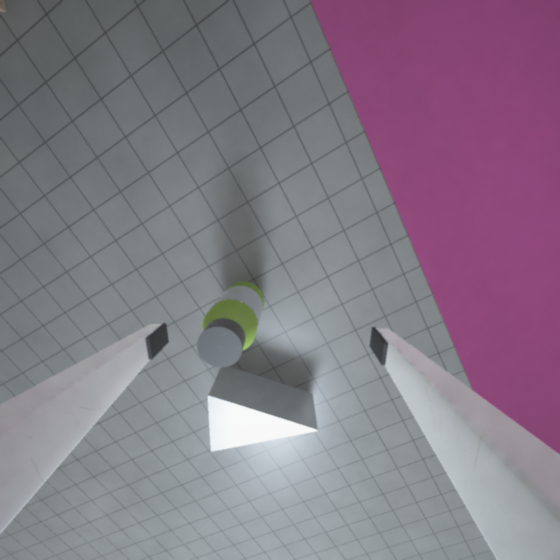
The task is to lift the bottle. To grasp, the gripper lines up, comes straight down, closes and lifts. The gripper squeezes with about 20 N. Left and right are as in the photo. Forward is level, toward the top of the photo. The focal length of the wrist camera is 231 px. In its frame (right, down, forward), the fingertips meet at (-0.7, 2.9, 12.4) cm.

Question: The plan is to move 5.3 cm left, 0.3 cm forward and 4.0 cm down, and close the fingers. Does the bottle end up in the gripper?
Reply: No

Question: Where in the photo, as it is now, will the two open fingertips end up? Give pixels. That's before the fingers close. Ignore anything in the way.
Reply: (122, 301) and (274, 303)
